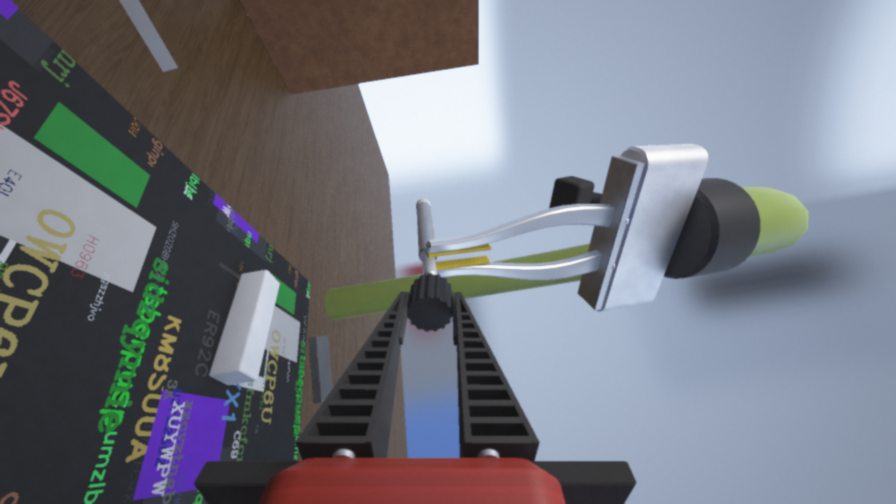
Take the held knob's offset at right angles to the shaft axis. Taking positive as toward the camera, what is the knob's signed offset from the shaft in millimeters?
+5 mm
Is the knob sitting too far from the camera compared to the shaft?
No
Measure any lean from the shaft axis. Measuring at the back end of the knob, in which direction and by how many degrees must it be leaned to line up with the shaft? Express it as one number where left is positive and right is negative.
-5°
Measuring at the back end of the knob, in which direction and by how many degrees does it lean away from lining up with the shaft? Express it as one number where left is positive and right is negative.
+5°
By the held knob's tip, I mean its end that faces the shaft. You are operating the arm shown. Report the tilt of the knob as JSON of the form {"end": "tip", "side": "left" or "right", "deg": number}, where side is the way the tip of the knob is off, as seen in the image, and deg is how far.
{"end": "tip", "side": "right", "deg": 5}
